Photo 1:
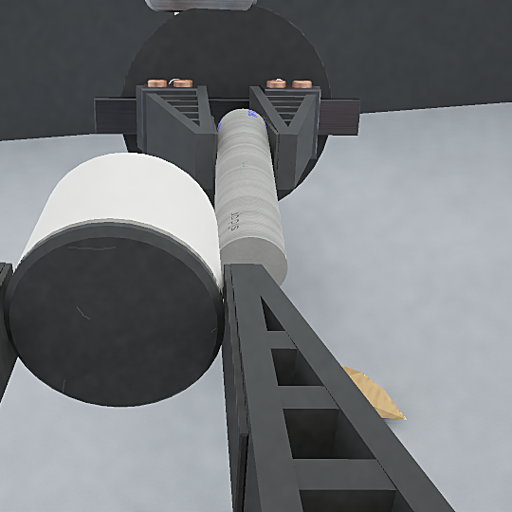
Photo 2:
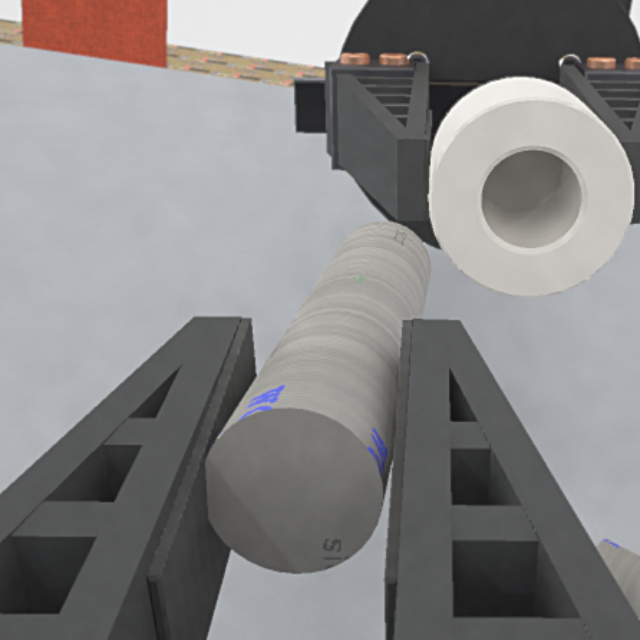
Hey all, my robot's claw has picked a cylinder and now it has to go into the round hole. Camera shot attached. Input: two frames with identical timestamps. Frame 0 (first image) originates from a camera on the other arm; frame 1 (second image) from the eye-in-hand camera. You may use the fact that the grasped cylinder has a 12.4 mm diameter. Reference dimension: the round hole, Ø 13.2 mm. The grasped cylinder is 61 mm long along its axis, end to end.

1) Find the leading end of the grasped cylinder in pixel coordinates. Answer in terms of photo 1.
[250, 269]
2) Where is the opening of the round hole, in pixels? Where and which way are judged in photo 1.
[130, 234]
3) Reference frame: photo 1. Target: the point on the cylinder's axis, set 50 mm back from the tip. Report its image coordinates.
[242, 149]
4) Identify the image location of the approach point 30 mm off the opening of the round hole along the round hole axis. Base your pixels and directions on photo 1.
[143, 163]
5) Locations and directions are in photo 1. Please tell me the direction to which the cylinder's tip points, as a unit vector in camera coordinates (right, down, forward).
[-0.05, 0.54, -0.84]
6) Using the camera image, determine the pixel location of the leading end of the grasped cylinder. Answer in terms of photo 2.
[383, 267]
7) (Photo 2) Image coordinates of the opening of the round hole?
[531, 201]
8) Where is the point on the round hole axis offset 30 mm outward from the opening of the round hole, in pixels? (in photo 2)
[559, 272]
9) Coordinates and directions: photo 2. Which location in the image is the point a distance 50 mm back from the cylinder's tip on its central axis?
[318, 428]
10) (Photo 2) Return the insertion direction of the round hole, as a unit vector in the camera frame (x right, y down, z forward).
[-0.01, -0.32, 0.95]
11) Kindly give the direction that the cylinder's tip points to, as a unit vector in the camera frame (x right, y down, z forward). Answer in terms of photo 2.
[0.03, -0.26, 0.96]
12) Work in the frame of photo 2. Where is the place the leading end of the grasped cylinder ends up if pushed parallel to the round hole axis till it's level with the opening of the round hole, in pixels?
[384, 259]
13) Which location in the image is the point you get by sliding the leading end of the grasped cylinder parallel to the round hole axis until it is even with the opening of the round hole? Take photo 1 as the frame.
[251, 280]
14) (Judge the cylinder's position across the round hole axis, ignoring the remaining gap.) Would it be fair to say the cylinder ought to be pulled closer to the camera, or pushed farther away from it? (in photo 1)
pulled
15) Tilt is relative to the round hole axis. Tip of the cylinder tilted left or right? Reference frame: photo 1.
Left
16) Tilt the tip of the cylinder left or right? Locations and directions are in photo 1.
Right
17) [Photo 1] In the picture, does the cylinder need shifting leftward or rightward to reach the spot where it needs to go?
It needs shifting leftward.
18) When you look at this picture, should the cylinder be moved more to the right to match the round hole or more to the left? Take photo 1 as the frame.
left
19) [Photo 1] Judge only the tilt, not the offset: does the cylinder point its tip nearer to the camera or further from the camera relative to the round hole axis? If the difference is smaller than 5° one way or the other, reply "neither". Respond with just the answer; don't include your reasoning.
neither
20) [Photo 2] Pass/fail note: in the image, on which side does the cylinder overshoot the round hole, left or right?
Left
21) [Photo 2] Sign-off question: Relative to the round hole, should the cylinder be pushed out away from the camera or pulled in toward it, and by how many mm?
In toward the camera, 6.5 mm
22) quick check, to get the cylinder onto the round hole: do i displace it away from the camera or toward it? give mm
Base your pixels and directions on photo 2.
toward the camera, 6.5 mm
